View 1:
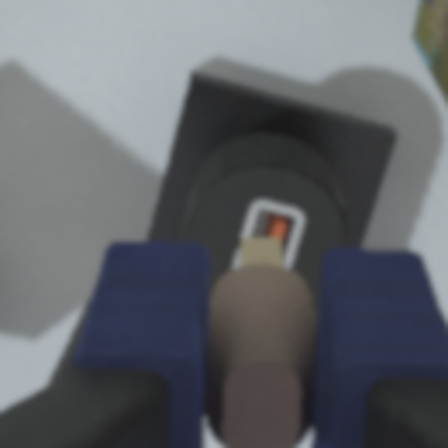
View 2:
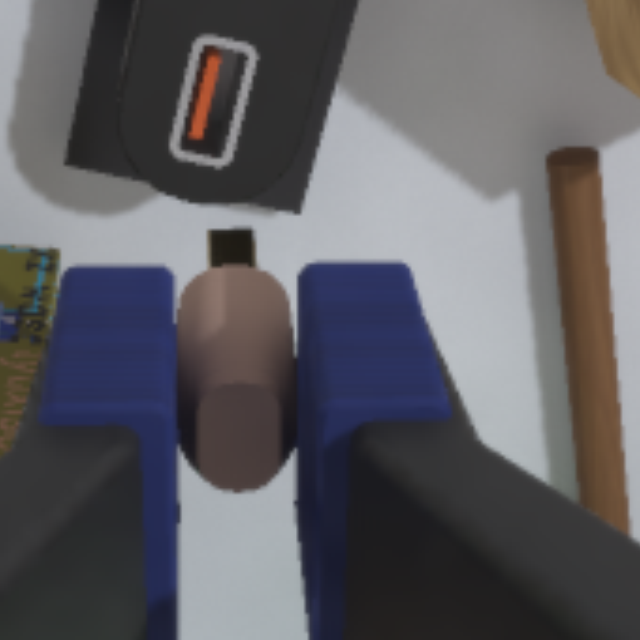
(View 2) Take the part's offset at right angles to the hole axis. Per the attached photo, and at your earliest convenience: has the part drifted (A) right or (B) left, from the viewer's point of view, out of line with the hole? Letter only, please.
A

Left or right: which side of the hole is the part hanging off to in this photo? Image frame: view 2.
right

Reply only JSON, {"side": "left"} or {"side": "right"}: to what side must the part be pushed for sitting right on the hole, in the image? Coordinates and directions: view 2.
{"side": "left"}

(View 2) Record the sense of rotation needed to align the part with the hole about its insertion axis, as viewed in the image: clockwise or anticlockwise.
clockwise

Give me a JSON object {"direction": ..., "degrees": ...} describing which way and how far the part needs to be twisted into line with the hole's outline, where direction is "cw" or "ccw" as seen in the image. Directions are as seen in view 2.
{"direction": "cw", "degrees": 14}

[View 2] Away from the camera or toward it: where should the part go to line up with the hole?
Toward it
